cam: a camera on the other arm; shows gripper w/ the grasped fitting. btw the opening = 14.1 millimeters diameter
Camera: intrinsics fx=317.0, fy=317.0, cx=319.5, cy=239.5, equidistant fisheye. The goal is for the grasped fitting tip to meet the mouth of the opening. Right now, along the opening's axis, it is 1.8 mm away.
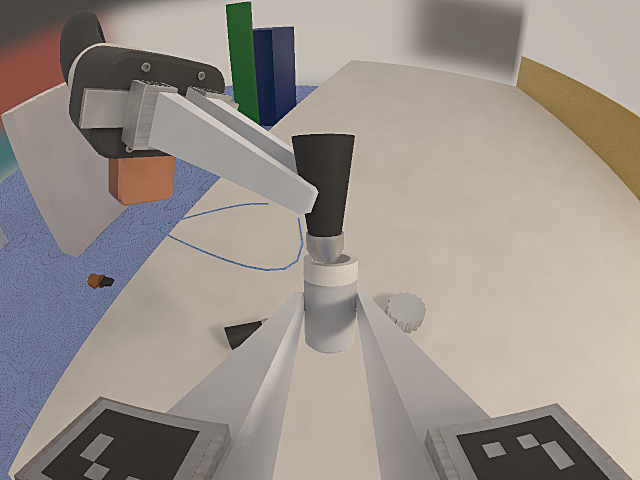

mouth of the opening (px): [330, 258]
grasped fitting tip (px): [325, 258]
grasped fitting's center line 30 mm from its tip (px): [323, 167]
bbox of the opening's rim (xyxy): [311, 252, 350, 264]
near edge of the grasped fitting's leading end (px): [325, 262]
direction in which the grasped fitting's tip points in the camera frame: [0.02, 0.97, 0.25]
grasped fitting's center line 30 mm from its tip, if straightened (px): [325, 167]

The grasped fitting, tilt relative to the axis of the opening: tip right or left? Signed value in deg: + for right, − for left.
1

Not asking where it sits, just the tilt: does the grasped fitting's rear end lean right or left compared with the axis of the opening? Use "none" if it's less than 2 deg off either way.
none

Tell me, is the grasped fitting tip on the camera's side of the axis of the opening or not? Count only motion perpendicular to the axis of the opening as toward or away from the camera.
yes

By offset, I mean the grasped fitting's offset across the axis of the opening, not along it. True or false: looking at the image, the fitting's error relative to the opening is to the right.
False

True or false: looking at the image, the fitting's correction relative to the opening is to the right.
True
